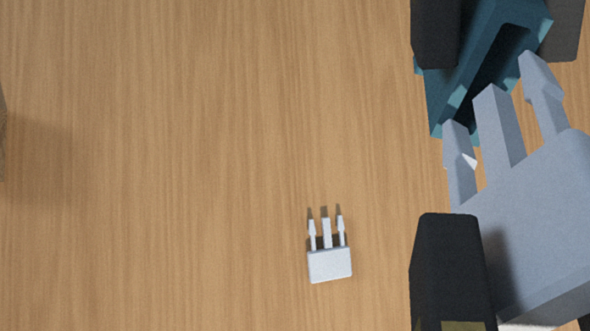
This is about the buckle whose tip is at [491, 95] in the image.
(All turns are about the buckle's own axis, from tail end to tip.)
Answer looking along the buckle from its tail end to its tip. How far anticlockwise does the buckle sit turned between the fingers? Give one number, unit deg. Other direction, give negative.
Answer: -31
